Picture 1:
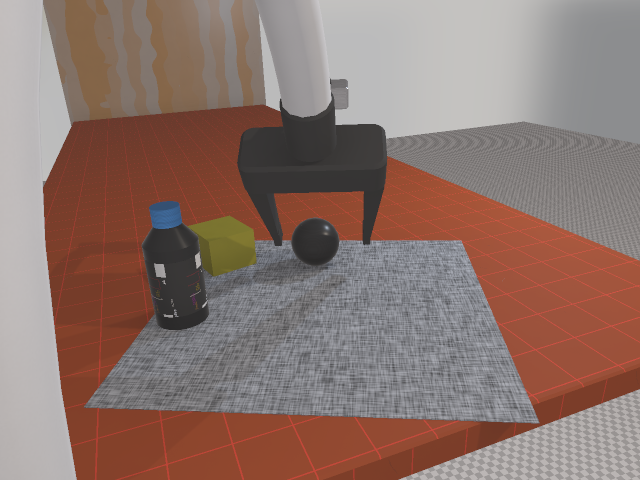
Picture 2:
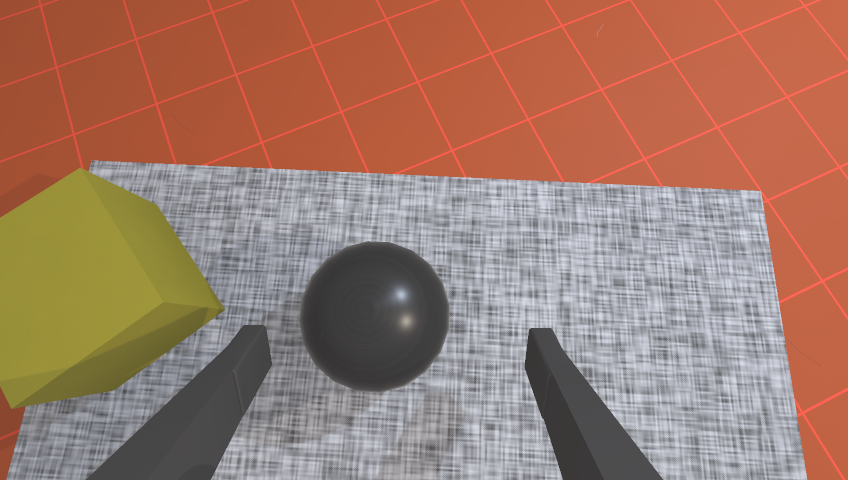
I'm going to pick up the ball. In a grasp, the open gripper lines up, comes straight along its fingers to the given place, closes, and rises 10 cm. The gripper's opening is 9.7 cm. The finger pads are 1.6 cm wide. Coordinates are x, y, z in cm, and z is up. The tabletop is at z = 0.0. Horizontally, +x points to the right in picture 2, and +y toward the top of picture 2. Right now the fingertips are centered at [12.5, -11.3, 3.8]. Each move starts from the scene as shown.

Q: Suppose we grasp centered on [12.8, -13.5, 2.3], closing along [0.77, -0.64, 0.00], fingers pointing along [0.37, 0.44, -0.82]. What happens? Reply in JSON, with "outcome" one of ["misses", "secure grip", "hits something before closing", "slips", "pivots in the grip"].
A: {"outcome": "hits something before closing"}

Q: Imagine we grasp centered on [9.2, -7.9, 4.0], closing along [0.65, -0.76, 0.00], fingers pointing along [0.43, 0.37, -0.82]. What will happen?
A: A finger hits the ball on the way in.

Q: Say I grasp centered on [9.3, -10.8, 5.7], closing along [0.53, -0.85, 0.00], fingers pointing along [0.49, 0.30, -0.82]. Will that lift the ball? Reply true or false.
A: false

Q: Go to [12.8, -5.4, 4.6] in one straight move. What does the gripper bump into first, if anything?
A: Nothing

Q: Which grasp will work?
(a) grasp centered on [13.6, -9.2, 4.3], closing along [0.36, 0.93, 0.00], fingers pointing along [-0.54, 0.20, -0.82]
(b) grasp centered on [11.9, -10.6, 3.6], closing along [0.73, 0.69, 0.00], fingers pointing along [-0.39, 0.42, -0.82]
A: (b)

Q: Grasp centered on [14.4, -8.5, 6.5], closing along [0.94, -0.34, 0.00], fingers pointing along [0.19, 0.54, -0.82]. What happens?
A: The fingers miss it, and close on air.

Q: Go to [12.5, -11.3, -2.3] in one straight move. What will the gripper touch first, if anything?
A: The table

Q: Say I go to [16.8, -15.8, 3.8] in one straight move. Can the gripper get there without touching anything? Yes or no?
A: Yes

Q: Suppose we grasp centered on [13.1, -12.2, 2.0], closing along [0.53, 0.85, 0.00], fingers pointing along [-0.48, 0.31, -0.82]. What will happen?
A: A finger catches its edge, and pushes it aside.
